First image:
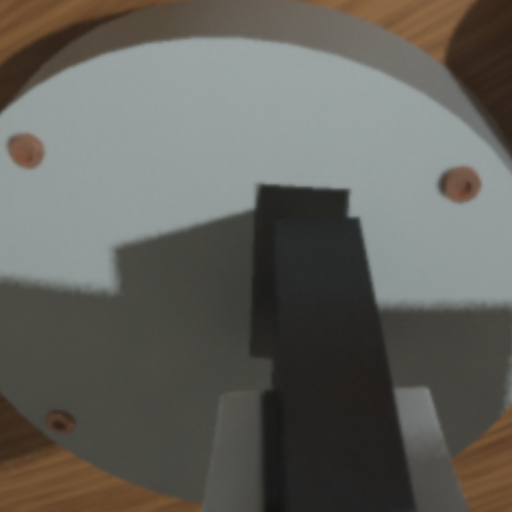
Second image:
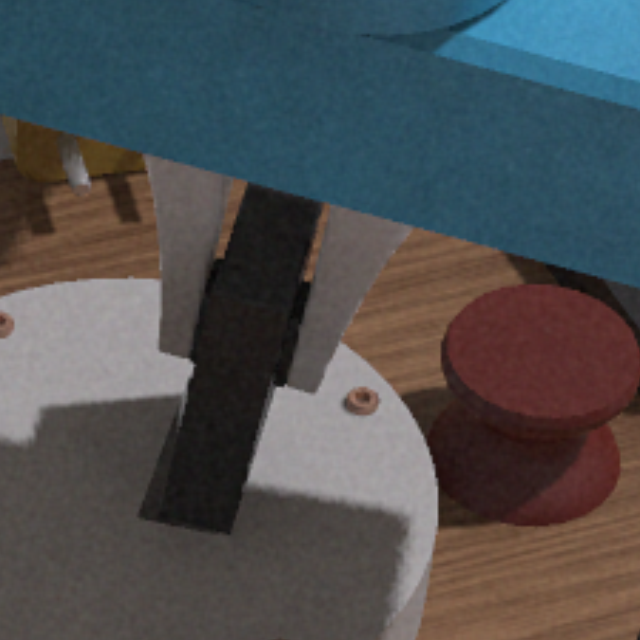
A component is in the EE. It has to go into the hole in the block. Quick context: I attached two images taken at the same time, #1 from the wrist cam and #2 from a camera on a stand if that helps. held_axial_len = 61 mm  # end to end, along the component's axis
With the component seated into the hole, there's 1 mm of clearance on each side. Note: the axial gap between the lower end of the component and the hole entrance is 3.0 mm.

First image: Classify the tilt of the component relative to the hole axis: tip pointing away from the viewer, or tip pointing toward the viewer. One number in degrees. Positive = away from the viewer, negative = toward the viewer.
-1
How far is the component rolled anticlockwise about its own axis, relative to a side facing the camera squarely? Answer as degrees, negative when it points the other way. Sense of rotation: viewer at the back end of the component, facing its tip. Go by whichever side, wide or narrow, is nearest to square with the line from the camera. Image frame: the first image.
-6
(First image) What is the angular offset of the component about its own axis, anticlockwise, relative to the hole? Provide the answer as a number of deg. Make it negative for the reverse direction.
1
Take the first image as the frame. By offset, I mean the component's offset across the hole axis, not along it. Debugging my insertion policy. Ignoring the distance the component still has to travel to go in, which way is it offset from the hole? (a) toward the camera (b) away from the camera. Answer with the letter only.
b
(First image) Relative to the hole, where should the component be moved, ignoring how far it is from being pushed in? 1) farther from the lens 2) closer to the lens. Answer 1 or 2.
2
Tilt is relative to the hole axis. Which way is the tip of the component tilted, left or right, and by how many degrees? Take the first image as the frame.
Left, 6 degrees
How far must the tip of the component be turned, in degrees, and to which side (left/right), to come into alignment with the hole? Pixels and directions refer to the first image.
6 degrees, right
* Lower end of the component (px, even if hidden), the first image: (312, 302)
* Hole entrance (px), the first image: (296, 280)
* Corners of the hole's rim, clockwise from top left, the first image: (255, 183), (350, 189), (333, 363), (249, 357)
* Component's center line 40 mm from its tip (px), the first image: (329, 475)
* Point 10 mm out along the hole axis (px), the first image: (293, 315)
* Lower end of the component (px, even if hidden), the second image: (216, 456)
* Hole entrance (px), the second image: (203, 454)
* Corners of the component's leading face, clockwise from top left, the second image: (206, 380), (269, 398), (227, 534), (162, 515)
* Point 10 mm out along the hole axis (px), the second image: (206, 417)
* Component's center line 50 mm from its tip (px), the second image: (262, 273)
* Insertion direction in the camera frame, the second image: [0.00, 0.62, 0.79]
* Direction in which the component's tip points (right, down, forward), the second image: [-0.10, 0.57, 0.81]
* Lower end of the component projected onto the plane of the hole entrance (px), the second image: (215, 466)
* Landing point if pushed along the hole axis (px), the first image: (313, 292)
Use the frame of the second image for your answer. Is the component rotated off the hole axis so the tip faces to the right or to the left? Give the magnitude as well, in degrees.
Left, 6 degrees
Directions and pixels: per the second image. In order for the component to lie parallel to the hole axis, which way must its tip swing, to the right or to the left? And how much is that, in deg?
Right, 6 degrees
